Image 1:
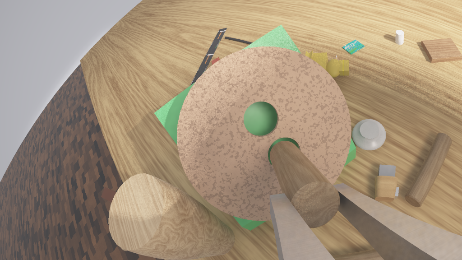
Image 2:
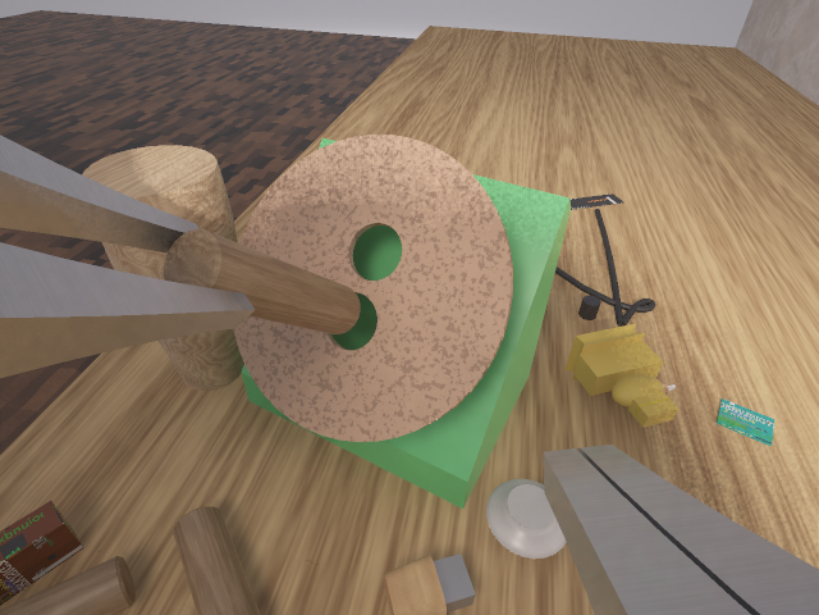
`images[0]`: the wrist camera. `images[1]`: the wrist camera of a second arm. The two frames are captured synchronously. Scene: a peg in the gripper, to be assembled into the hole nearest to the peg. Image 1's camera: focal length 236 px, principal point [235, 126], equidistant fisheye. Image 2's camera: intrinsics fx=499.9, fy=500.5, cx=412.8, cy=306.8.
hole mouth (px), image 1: [284, 154]
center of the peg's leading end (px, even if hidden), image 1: [284, 154]
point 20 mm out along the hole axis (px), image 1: [290, 160]
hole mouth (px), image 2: [350, 321]
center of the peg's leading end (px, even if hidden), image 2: [339, 310]
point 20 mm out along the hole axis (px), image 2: [330, 317]
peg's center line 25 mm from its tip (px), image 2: [309, 301]
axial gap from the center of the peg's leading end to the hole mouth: 11.7 mm
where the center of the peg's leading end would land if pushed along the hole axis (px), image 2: [351, 312]
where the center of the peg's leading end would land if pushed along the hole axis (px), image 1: [280, 151]
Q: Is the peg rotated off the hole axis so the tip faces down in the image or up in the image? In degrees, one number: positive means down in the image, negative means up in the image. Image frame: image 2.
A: 3
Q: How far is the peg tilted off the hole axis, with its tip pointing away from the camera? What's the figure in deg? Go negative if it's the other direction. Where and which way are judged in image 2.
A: -3
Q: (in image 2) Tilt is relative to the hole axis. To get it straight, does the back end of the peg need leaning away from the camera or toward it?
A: Toward the camera
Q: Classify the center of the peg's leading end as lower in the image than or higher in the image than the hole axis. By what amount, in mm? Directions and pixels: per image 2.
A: 4.2 mm higher
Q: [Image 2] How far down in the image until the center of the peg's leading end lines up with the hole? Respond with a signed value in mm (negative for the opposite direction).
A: 4.2
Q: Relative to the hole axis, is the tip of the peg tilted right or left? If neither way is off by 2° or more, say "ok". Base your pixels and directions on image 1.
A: right
